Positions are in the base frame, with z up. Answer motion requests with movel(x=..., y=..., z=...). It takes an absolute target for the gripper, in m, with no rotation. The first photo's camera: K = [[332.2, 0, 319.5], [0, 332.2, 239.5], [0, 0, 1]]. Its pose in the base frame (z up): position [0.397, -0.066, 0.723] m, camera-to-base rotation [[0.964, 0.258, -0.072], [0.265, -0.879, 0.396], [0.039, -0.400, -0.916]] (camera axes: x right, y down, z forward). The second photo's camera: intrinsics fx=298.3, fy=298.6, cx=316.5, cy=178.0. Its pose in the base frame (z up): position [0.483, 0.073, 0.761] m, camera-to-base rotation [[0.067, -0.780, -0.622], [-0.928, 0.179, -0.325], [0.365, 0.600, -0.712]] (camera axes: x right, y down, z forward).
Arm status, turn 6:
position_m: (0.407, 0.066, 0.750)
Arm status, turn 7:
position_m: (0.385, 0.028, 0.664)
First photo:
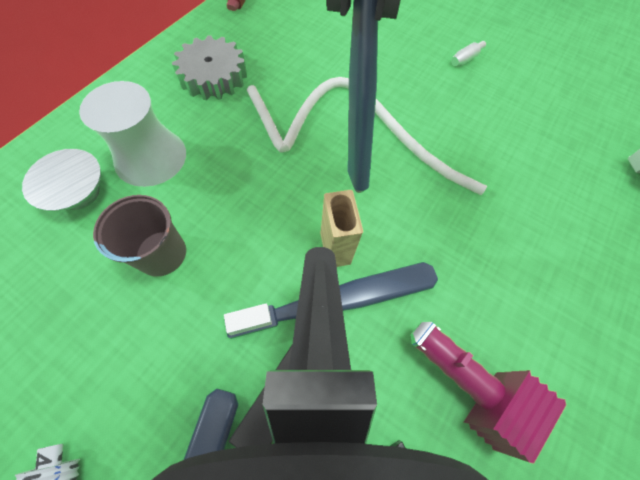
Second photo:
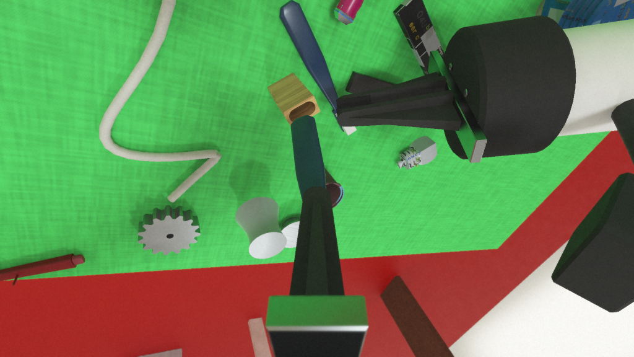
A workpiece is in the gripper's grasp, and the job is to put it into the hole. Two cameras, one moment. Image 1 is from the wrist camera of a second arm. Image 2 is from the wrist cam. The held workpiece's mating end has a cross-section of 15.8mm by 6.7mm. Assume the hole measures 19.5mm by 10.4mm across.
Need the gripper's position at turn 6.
(0.407, 0.066, 0.750)

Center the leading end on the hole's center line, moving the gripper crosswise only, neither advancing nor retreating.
movel(x=0.382, y=0.022, z=0.664)

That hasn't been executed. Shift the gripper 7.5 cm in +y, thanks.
movel(x=0.385, y=0.103, z=0.664)
